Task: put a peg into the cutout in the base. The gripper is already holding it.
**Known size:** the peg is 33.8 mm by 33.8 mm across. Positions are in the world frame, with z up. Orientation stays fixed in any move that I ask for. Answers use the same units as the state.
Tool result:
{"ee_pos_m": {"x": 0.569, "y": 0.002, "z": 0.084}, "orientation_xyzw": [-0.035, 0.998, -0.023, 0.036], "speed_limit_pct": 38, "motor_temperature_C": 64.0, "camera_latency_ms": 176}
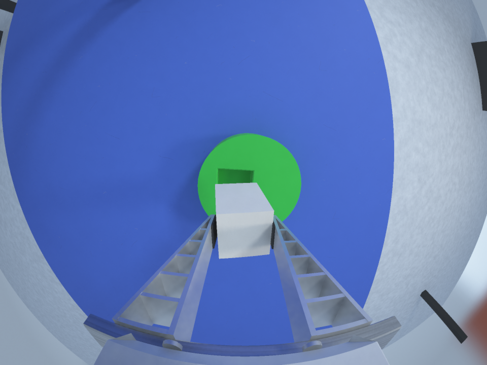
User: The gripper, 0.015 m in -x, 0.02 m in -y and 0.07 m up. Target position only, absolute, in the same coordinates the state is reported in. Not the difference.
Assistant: {"x": 0.554, "y": -0.018, "z": 0.154}
